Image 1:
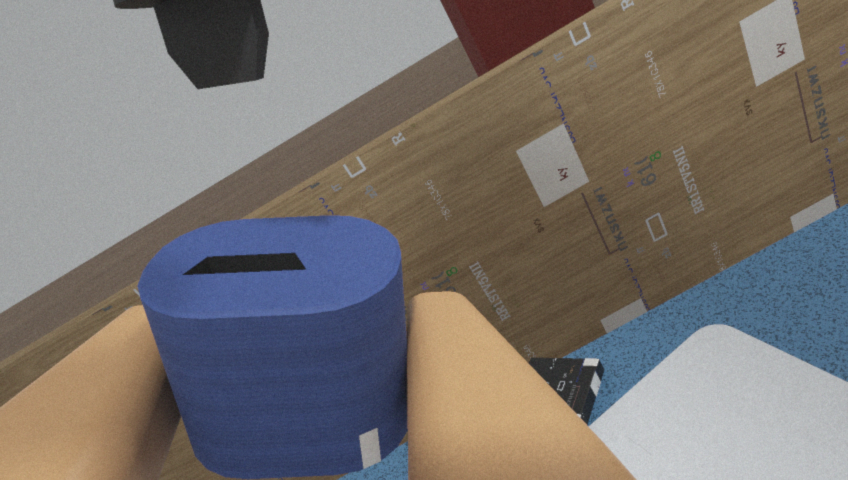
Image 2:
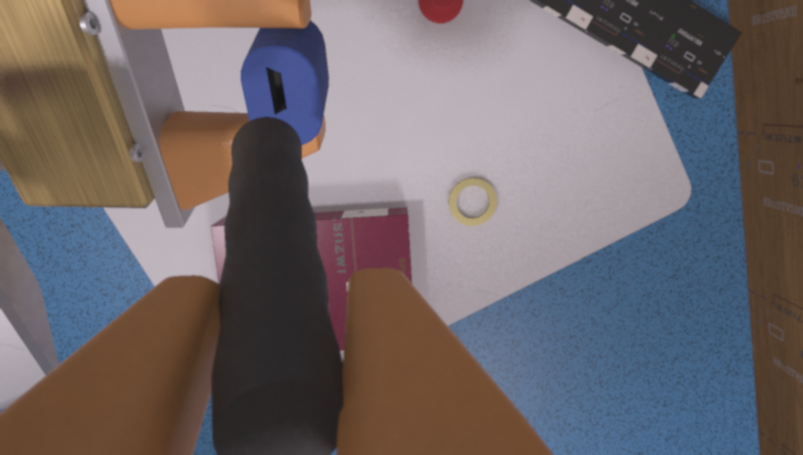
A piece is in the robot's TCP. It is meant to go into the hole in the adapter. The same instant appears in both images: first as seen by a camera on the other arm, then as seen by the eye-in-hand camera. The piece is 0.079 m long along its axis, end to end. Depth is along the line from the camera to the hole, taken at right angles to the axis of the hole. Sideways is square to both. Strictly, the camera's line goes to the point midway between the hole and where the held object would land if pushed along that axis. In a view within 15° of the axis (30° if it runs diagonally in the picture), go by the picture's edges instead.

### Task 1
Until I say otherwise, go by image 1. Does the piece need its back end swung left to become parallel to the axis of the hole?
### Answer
no
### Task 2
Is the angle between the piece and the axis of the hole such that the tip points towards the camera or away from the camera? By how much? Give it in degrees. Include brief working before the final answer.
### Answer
If it were straight, the piece would be seen about 74° from end-on
It's seen about 88° from end-on
Its back end leans 88 - 74 = 14° away from the camera, so its tip points towards the camera
Final answer: towards, 14°
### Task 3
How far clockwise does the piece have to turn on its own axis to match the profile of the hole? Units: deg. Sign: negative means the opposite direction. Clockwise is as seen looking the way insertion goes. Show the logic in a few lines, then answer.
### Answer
Across its tip, its midline runs from (225, 85) to (240, 81)
Matched to the hole, that would run from (230, 84) to (236, 82)
So it's rolled about 32° clockwise
Final answer: -32
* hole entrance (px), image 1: (247, 263)
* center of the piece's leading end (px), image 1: (233, 83)
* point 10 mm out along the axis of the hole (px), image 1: (227, 171)
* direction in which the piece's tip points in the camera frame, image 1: [0.18, 0.92, 0.34]
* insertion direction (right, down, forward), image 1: [0.03, 0.85, 0.52]
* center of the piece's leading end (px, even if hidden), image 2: (266, 138)
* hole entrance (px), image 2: (277, 91)
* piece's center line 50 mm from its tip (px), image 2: (273, 267)
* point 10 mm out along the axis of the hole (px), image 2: (270, 111)
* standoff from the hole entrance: 18.1 mm
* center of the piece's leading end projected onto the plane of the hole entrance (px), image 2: (278, 99)
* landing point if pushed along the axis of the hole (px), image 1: (269, 262)
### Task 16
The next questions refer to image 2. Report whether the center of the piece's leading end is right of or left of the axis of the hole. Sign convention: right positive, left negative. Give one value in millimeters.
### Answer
0.9
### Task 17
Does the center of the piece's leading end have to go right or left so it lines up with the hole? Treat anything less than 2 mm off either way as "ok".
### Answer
ok
